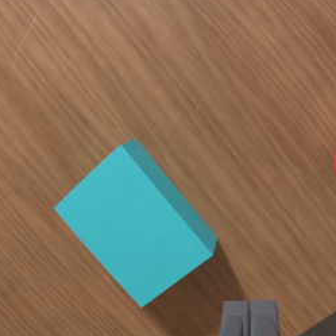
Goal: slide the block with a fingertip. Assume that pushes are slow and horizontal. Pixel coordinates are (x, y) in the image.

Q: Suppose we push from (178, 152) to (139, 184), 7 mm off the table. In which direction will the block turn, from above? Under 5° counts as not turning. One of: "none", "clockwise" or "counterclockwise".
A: counterclockwise
